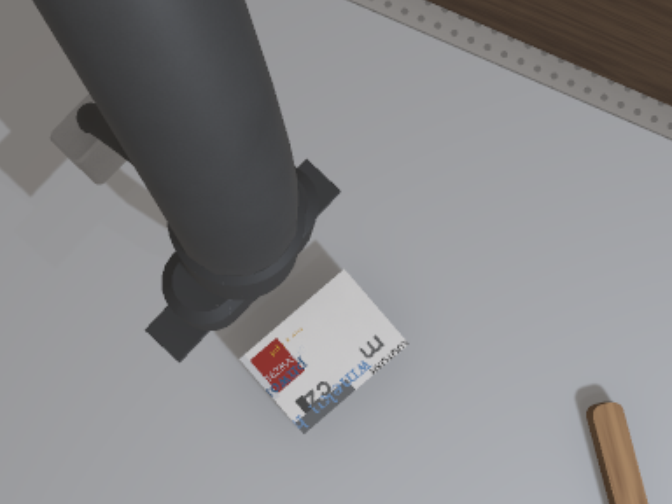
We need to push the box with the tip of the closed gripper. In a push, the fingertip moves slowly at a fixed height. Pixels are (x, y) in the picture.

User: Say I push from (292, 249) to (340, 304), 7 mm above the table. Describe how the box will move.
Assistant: It slides, and turns clockwise by about 25° (seen from above).
